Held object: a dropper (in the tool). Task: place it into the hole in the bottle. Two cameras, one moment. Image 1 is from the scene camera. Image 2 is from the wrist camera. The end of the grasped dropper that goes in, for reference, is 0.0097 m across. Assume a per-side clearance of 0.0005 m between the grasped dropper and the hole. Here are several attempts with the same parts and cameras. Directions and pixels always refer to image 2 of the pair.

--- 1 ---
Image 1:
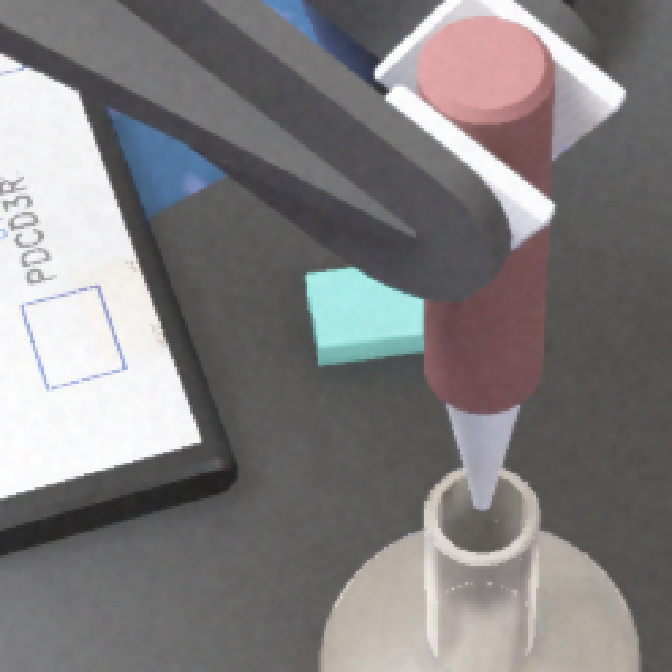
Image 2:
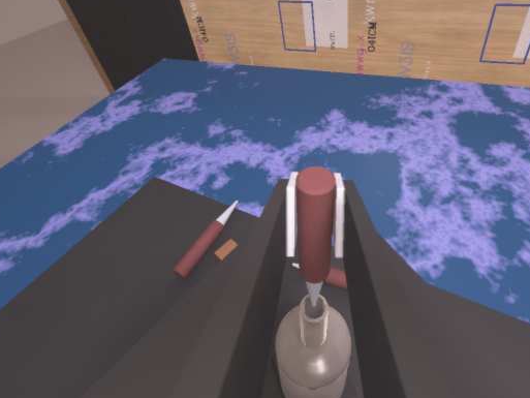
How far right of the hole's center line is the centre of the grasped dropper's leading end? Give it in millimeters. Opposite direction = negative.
0.0
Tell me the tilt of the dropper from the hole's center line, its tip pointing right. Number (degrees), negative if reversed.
0

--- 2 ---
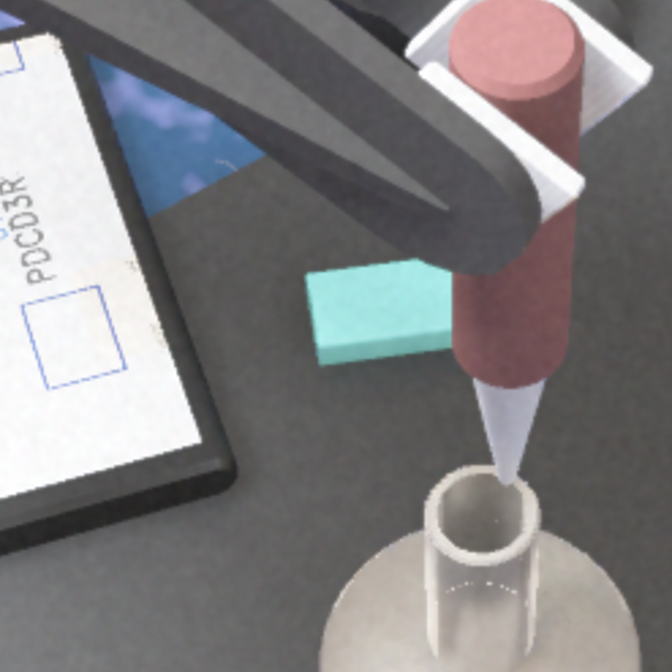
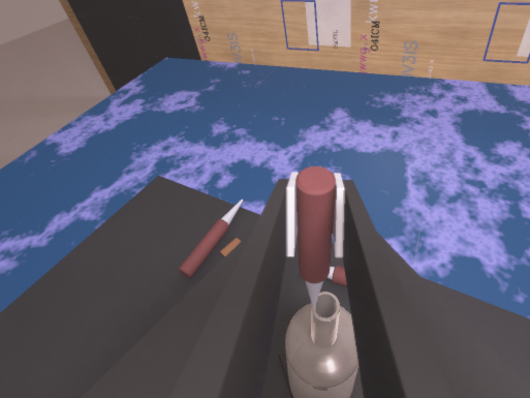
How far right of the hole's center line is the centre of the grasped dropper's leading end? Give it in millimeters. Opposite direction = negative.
-5.4
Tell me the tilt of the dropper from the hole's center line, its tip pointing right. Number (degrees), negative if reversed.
0

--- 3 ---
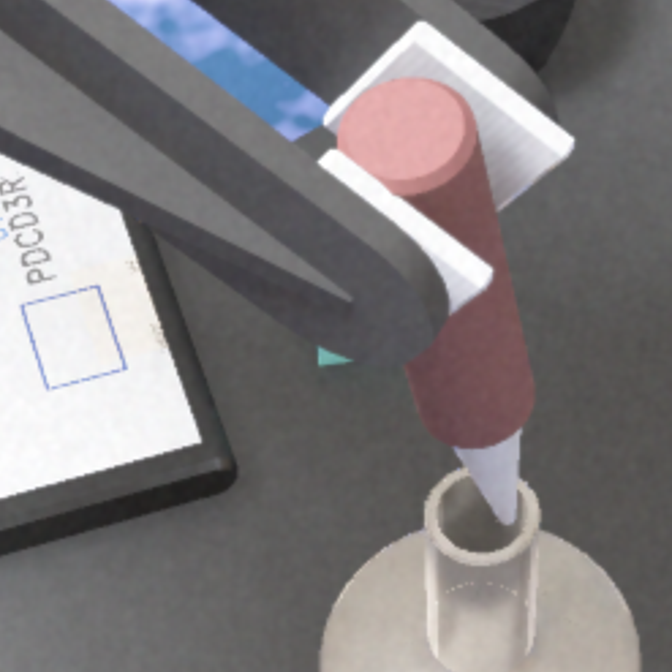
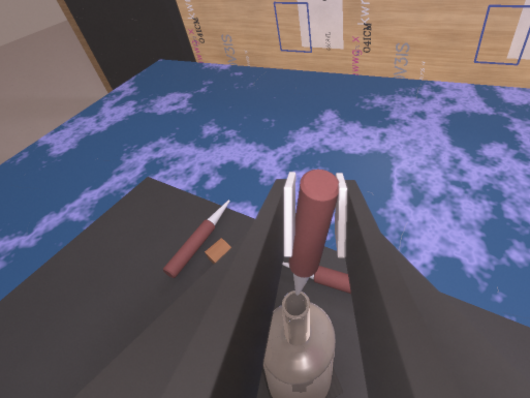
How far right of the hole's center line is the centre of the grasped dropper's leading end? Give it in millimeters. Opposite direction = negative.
1.1
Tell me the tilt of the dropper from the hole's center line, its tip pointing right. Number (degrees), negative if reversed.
-6

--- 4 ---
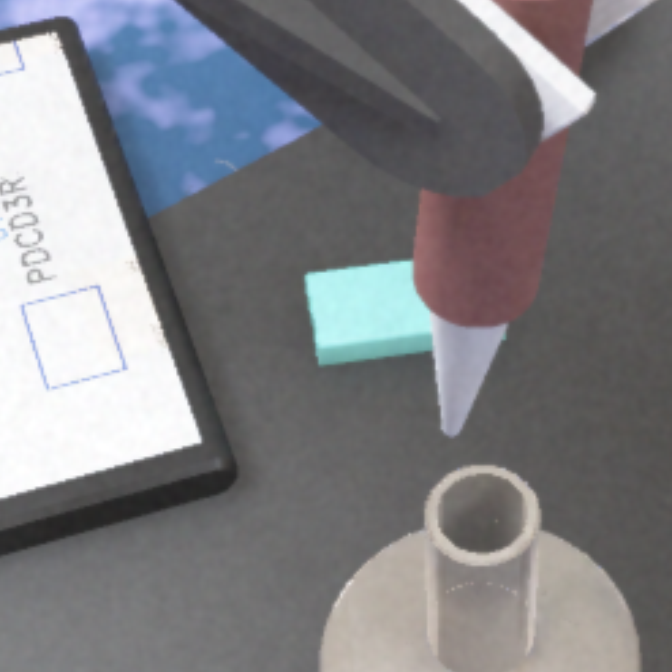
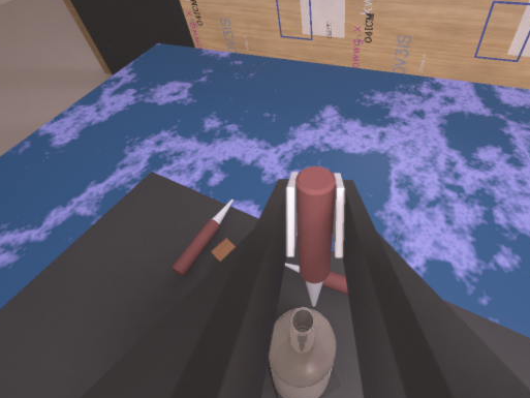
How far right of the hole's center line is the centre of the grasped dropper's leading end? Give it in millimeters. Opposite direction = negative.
4.9
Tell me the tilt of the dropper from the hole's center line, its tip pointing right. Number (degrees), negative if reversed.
2

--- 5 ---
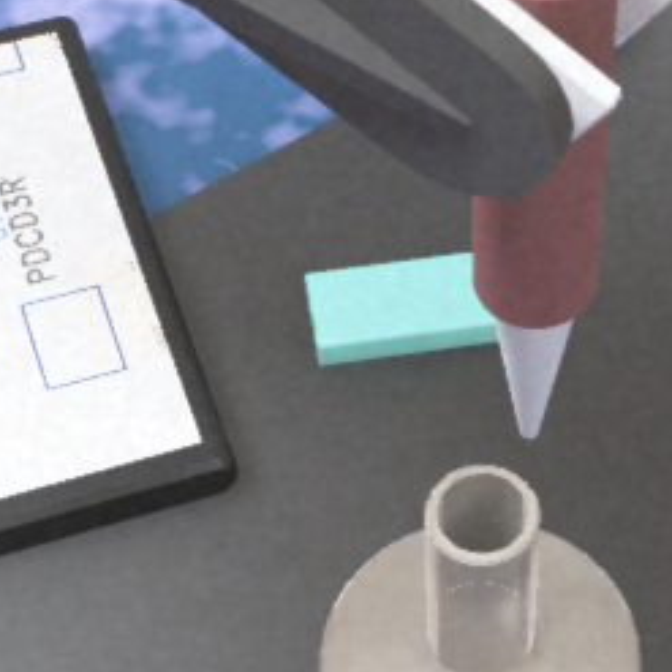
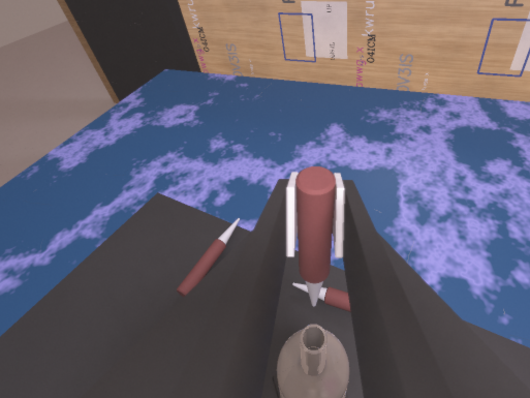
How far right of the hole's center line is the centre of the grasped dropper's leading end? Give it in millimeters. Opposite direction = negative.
-0.1
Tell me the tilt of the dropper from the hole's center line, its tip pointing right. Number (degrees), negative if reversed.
0
